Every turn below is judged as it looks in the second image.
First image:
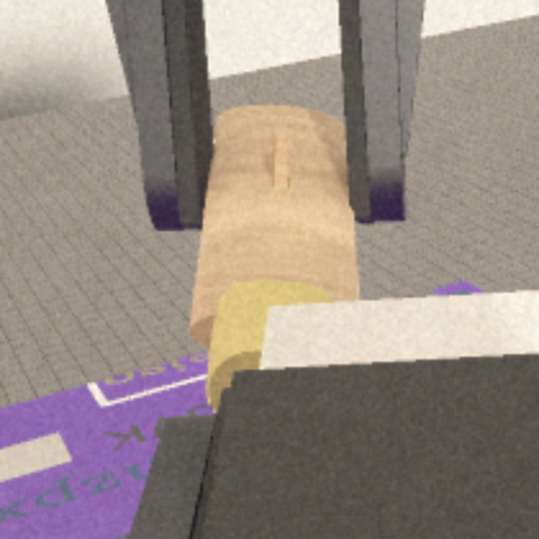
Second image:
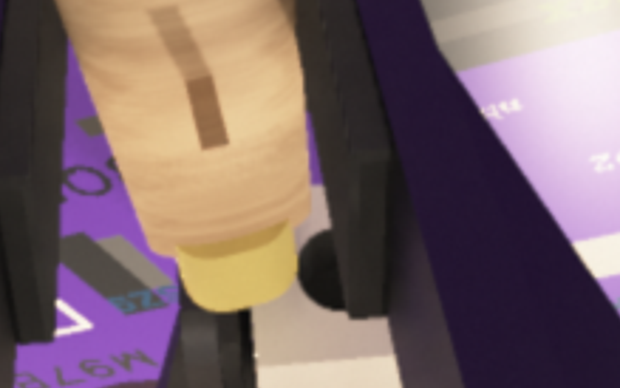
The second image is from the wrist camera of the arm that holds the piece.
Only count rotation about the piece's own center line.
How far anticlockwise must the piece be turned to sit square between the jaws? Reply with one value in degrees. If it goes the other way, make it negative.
-8
